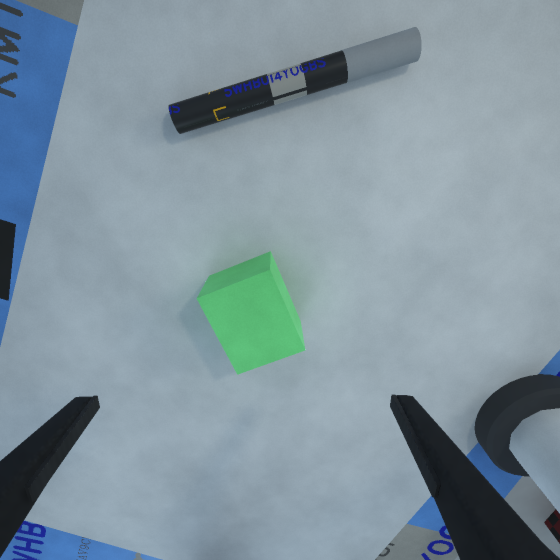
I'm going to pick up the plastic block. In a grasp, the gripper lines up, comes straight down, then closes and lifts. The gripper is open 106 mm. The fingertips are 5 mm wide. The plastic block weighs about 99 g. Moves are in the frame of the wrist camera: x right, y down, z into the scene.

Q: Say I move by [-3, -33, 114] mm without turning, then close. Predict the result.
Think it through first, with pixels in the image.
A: Open fingertips: [181, 295] and [332, 296]
Their height above the table: 5 mm
Way in: clear.
The fingers overlap it by 35 mm from their tips.
Width at the pads: 52 mm
Once gripped, the pads press on it about 20° from head-on.
Weight: about 99 g
Center of mass: [254, 310], 4 mm horizontally from the middle of where it's gripped
The pads can hold that.
Answer: It's held firmly, and lifts cleanly.
